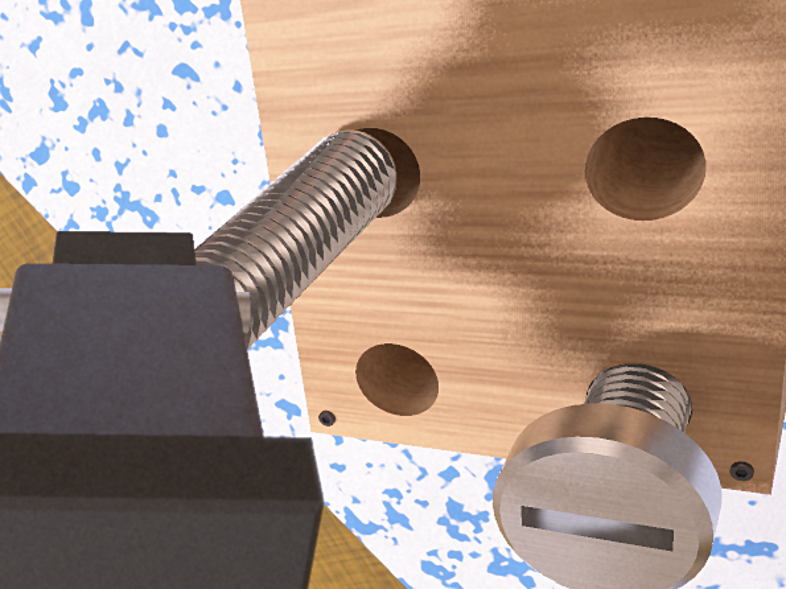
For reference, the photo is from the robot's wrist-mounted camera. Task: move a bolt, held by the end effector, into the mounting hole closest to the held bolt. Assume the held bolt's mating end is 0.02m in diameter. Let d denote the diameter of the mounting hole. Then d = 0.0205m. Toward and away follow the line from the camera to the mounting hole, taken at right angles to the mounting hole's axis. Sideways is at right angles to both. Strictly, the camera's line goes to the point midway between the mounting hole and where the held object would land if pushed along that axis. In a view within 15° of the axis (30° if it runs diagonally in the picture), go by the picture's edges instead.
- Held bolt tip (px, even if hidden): [354, 172]
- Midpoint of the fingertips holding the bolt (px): [122, 381]
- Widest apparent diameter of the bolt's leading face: 85 px
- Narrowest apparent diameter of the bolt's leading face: 75 px
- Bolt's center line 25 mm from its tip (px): [303, 220]
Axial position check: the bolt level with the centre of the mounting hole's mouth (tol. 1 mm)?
No
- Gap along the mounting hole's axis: 3.9 mm
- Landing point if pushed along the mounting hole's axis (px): [361, 165]
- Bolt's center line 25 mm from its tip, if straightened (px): [307, 222]
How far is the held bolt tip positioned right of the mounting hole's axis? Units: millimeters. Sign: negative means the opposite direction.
-3.1
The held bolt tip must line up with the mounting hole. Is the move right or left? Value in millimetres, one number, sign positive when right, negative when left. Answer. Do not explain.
3.1
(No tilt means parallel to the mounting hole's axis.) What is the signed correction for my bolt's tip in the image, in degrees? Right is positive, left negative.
-2°
